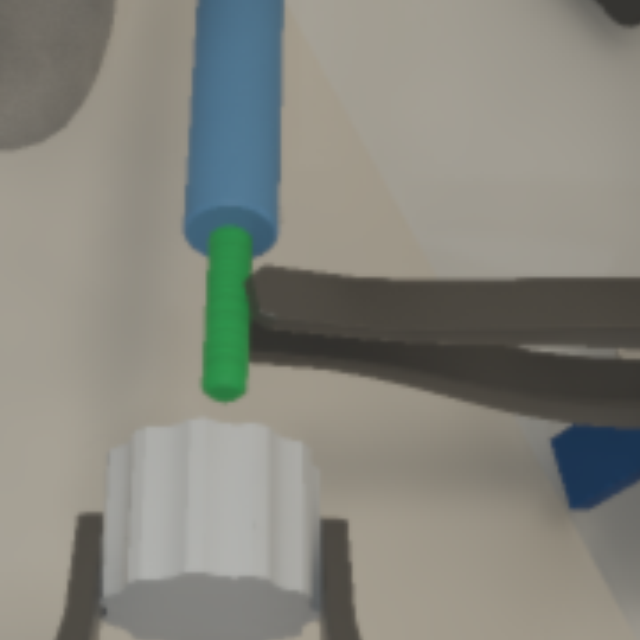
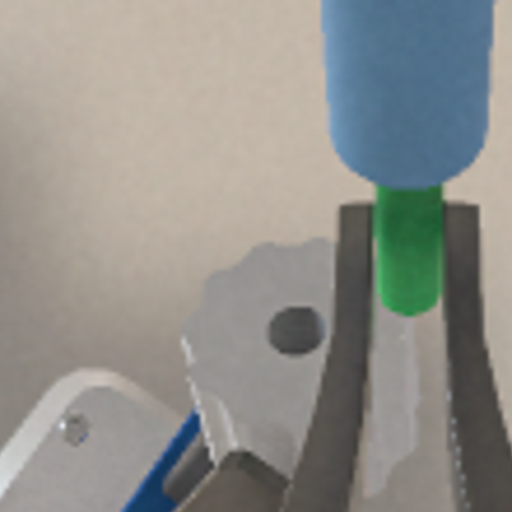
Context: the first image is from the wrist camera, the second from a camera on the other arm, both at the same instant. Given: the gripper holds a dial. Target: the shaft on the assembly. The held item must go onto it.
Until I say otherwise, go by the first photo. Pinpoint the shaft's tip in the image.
[224, 394]

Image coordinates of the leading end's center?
[212, 469]

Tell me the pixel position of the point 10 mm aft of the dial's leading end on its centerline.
[210, 547]

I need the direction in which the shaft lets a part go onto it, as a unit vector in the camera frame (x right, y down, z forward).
[0.03, -0.90, 0.44]

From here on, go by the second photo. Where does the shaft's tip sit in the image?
[409, 293]

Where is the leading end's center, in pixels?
[296, 330]

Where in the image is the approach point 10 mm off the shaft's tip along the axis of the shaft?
[410, 346]

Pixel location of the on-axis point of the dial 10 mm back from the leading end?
[306, 380]

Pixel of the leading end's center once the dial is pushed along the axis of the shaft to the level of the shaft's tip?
[286, 227]

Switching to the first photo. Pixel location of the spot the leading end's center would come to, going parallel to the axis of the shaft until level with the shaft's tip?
[218, 329]

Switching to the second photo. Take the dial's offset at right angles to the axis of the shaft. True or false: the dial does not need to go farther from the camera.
True

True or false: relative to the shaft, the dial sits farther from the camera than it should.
True

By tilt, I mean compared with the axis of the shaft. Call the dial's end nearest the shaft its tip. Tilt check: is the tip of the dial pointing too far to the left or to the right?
left

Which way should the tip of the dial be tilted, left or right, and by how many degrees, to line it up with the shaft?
Right, 3 degrees
